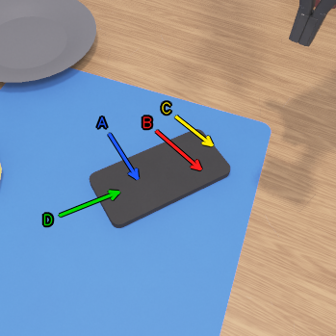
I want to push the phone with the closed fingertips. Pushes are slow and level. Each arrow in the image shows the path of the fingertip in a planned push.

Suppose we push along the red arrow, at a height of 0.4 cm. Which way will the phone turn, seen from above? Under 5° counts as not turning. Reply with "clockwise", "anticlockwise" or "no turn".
clockwise
